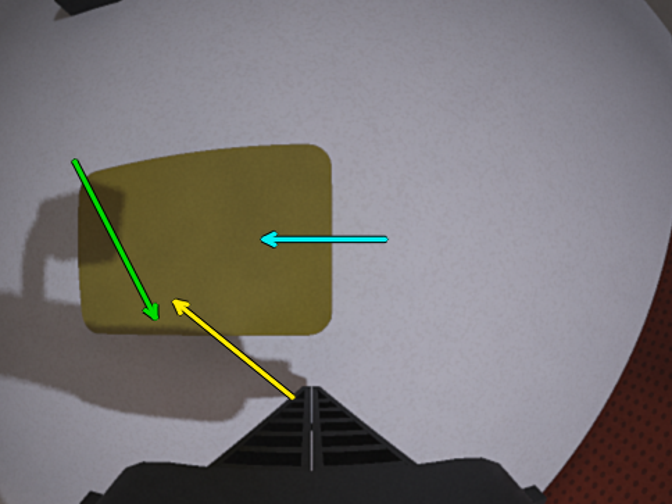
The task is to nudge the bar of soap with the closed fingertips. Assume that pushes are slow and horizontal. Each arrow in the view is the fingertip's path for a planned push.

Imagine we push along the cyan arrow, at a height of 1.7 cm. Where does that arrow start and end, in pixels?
From [385, 239] to [263, 239]

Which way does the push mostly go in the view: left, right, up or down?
left

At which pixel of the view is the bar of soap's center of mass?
[199, 244]

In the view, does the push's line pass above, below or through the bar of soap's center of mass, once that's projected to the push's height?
Through it

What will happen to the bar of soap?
It slides along with almost no turn.
